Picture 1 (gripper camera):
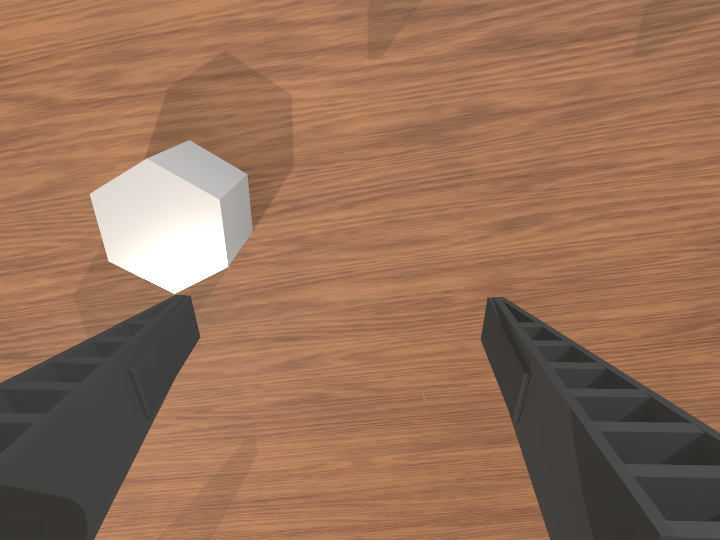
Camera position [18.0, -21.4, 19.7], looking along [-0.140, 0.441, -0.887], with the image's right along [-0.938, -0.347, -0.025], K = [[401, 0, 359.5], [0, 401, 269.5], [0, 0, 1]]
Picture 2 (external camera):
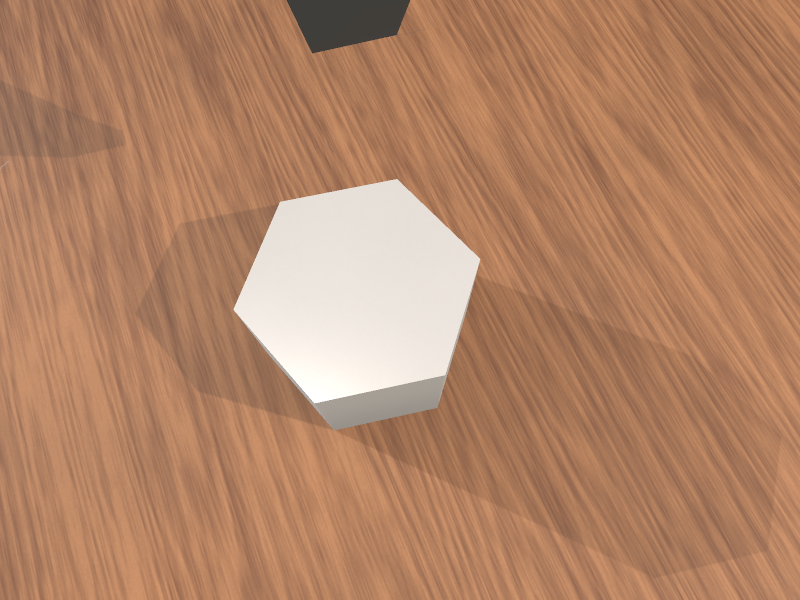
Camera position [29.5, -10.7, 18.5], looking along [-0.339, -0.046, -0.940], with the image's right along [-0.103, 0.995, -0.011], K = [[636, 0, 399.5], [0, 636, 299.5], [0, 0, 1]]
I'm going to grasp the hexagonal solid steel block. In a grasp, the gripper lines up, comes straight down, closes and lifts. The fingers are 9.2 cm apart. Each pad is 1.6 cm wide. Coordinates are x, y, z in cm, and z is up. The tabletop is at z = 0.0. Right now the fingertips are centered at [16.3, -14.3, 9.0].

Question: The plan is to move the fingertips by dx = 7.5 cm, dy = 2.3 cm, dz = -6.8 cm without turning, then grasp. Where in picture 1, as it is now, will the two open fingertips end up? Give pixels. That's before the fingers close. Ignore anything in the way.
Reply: [85, 225] and [279, 226]

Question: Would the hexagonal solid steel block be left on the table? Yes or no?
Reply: No
